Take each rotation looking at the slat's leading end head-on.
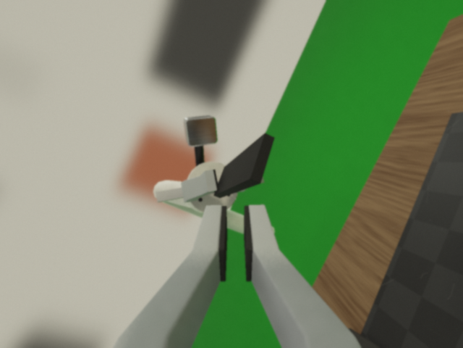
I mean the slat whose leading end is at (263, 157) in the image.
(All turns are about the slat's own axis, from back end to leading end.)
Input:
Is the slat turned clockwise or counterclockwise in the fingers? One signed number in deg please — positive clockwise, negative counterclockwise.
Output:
+31.8

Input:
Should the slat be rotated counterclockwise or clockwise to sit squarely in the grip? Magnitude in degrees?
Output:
31.8° counterclockwise
